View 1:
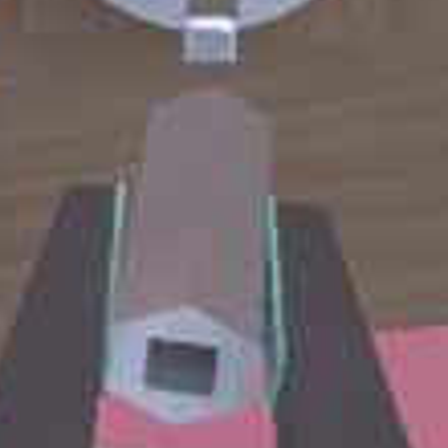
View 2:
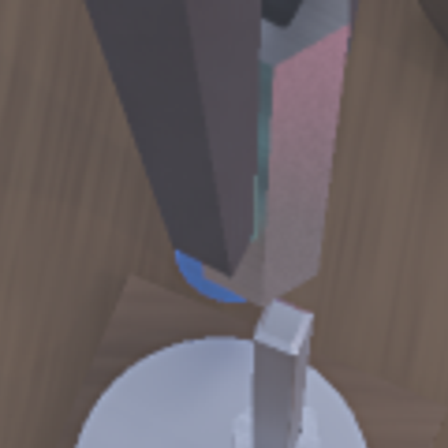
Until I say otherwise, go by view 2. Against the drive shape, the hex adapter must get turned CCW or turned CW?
CCW

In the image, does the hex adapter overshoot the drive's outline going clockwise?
Yes.

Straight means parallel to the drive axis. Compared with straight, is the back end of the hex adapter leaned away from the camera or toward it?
Away from the camera

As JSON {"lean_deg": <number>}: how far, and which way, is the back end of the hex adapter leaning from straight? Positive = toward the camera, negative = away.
{"lean_deg": -2}

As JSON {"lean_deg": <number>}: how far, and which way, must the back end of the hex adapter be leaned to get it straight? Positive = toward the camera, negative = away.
{"lean_deg": 2}

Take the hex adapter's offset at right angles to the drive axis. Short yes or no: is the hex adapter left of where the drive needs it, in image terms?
Yes

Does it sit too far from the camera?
Yes.

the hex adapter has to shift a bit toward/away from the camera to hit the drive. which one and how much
toward, 1.1 mm
